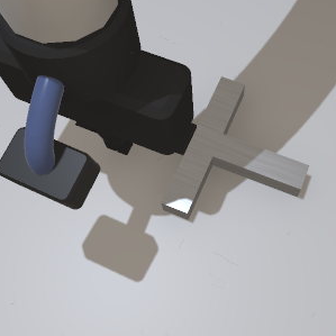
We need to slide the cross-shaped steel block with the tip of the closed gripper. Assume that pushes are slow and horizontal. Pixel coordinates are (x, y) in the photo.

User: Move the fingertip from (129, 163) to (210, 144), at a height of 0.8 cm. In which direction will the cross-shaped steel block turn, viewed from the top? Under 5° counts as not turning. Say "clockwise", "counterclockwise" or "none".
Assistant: none
